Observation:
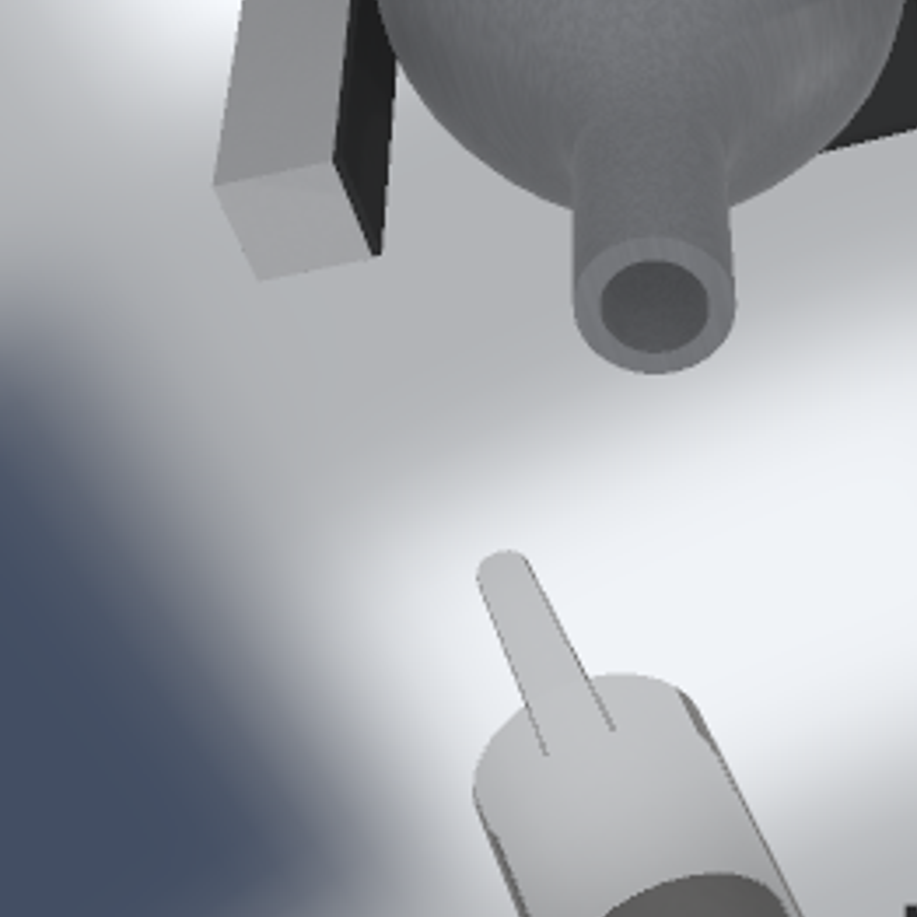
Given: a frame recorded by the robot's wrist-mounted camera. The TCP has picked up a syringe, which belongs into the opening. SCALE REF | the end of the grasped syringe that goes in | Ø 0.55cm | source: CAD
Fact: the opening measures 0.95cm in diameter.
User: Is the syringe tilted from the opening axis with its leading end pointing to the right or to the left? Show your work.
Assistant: Leading end at (503, 572)
30 mm back along its center line: (623, 837)
If it were straight, that would be at (495, 872)
The difference has a component of 128.0 px to the right
At about 14.19 px/mm, that's 128.0 / 14.19 = 9.0 mm
Its tail end leans asin(9.0 / 30) = 17° that way, so its leading end points to the left
Answer: left
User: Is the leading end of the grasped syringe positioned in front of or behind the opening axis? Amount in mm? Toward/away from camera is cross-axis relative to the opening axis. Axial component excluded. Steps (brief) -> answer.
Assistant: Leading end at (503, 572), opening at (654, 307)
Gap along the axis ≈ 29.2 mm
Pushed straight in, it lands at (508, 335)
Its miss has a component of 32.1 px away from the viewer
Scale that way ≈ 9.67 px/mm
Offset = 32.1 / 9.67 = 3.3 mm
Answer: behind, 3.3 mm
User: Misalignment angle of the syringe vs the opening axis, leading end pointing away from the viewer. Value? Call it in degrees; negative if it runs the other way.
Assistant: 4
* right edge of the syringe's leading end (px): (529, 567)
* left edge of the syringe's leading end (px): (476, 577)
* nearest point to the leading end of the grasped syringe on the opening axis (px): (663, 543)
